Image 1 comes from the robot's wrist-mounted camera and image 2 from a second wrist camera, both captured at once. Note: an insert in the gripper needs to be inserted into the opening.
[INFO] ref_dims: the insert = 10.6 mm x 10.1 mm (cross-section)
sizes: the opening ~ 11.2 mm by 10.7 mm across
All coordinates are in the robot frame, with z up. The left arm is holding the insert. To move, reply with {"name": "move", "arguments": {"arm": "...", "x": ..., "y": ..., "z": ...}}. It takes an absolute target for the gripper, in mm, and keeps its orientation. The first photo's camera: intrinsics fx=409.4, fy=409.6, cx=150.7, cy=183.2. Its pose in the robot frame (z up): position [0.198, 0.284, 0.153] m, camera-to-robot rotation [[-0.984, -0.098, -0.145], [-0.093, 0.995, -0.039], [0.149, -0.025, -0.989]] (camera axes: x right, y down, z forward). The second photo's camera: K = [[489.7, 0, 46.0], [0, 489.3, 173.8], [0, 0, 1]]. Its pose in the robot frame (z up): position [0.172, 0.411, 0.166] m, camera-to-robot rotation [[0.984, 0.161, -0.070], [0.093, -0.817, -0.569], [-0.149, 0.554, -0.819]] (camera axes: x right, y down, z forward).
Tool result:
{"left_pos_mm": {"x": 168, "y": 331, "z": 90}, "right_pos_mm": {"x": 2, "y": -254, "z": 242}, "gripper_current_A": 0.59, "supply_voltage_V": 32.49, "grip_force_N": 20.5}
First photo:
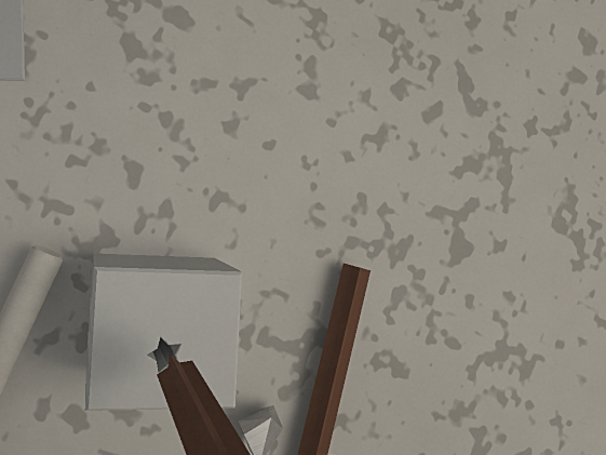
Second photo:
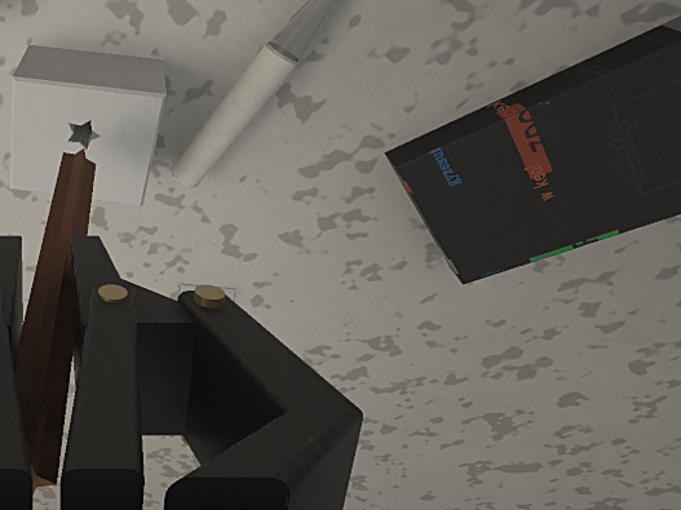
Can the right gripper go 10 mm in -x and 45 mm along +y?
{"name": "move", "arguments": {"arm": "right", "x": -8, "y": -209, "z": 242}}

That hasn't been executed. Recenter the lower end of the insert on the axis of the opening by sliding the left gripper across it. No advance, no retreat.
{"name": "move", "arguments": {"arm": "left", "x": 168, "y": 332, "z": 90}}

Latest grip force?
20.5 N
